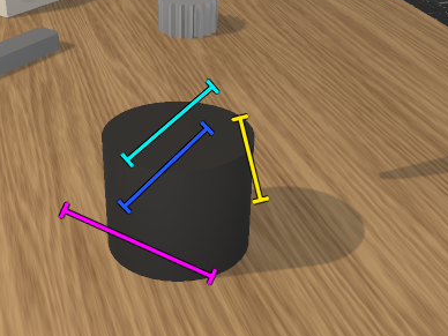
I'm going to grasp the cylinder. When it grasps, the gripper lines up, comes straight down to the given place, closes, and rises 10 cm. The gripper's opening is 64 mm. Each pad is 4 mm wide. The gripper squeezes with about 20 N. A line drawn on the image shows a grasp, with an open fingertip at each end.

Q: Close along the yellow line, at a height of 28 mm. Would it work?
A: No
